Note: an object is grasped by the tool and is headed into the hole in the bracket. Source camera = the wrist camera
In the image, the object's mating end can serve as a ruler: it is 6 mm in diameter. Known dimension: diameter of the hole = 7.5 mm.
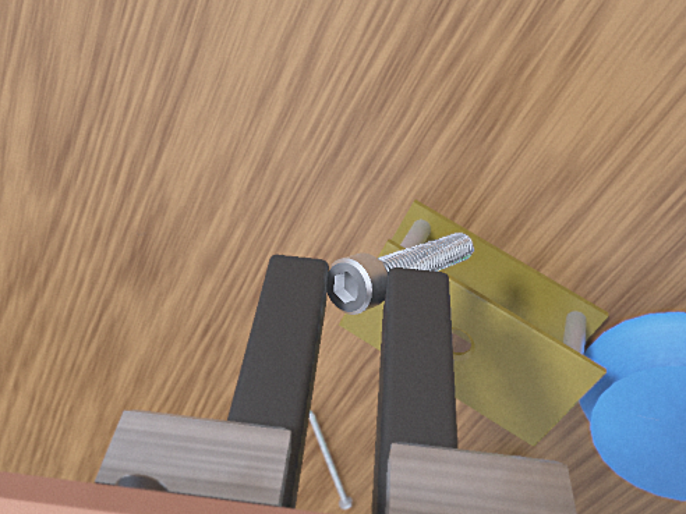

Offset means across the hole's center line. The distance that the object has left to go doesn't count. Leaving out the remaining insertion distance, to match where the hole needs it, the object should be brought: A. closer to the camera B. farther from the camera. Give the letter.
B

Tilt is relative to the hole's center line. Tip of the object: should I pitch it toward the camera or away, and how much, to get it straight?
Toward, 9.4°

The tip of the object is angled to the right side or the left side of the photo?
It is angled to the right side.

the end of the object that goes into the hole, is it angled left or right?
right
